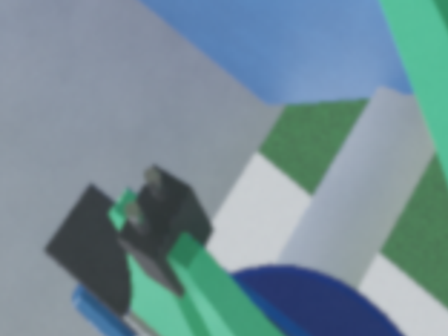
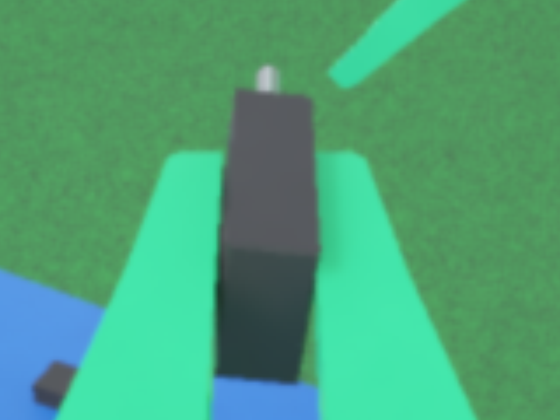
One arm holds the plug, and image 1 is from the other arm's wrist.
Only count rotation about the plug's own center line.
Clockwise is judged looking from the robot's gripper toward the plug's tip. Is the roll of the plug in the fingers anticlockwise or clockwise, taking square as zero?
clockwise
